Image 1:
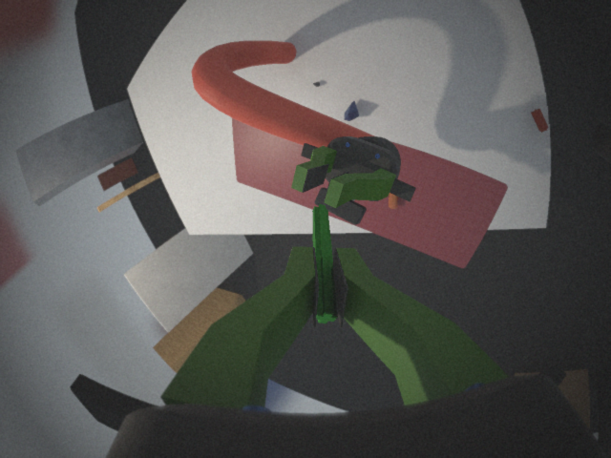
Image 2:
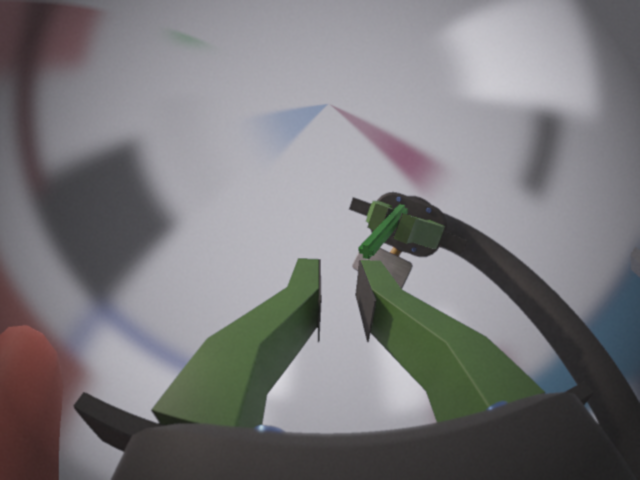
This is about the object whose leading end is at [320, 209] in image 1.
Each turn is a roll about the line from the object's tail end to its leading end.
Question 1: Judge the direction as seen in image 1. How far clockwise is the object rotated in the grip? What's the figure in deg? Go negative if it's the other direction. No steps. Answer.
14

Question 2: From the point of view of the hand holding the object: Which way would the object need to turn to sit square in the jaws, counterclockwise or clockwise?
Counterclockwise
